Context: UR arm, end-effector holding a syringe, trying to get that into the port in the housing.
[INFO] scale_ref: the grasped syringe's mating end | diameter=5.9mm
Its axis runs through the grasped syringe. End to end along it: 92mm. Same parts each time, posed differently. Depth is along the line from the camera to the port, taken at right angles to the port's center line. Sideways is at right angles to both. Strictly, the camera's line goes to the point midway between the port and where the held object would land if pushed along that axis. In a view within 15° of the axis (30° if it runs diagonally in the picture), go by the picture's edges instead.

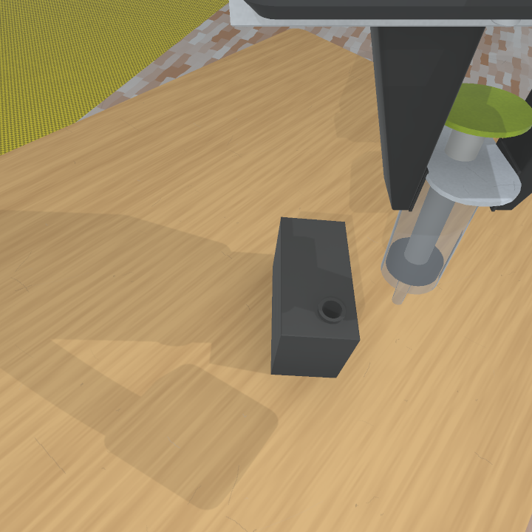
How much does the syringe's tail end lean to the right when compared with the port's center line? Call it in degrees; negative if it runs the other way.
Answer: -7
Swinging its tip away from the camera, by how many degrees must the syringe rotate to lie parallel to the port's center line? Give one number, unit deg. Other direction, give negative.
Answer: 2
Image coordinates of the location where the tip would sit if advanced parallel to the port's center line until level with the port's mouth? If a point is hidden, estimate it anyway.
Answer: [391, 308]
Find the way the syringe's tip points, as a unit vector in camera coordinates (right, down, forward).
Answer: [0.00, 0.66, 0.75]

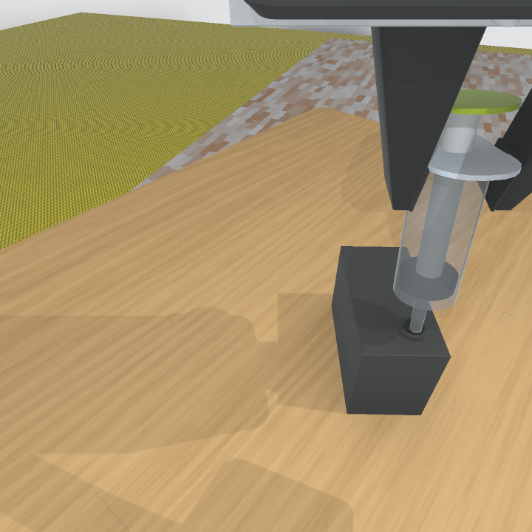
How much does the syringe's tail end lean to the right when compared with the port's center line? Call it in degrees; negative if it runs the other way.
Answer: -6
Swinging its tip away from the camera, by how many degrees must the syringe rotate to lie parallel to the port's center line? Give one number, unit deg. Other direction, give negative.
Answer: 5
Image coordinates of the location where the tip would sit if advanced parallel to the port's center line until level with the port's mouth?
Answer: [415, 330]
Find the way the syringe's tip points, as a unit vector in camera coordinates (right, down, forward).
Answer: [0.05, 0.83, 0.55]

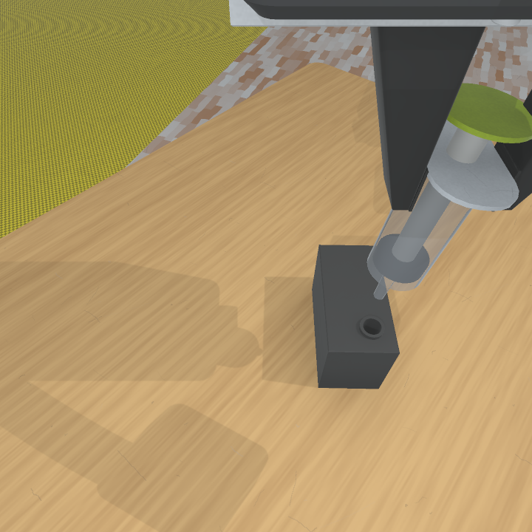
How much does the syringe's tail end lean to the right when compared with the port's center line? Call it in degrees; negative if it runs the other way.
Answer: 5
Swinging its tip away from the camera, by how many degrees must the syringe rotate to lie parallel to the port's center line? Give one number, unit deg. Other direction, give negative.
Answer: 3
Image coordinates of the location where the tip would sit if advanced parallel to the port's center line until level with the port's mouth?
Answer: [365, 327]
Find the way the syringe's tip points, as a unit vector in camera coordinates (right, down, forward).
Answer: [-0.11, 0.62, 0.78]

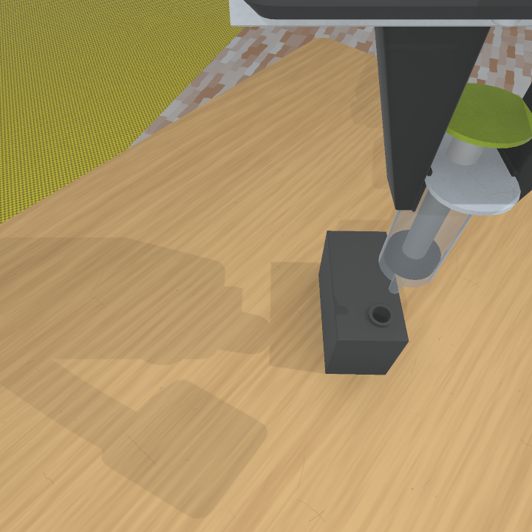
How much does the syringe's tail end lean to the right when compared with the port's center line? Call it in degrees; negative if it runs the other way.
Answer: 0
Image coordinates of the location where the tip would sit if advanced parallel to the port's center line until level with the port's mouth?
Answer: [381, 314]
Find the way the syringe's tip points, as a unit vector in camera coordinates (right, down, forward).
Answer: [0.00, 0.58, 0.81]

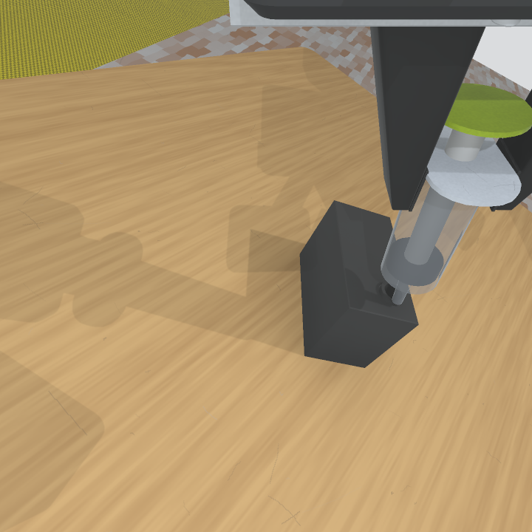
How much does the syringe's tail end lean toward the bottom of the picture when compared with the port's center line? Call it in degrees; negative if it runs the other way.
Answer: -15
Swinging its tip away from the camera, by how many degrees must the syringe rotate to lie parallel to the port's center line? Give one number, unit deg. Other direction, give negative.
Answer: -14
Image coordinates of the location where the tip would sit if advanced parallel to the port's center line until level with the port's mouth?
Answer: [395, 301]
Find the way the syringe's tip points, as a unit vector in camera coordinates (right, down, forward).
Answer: [0.00, 0.66, 0.75]
